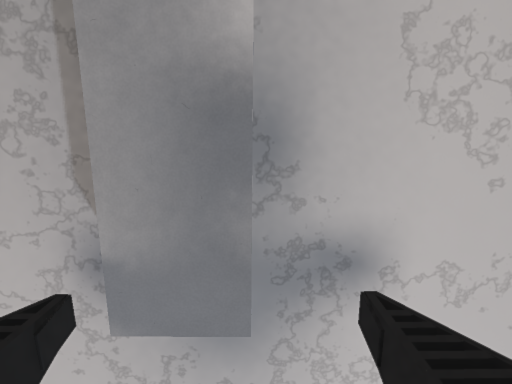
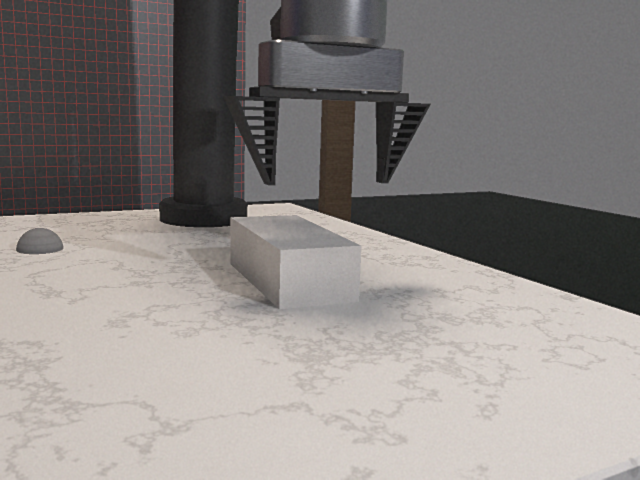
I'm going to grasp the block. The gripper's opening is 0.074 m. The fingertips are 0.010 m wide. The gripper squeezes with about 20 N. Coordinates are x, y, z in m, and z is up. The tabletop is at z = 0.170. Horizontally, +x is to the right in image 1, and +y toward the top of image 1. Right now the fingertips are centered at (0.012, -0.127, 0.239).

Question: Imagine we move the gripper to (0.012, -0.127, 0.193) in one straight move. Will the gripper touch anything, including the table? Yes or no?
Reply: Yes
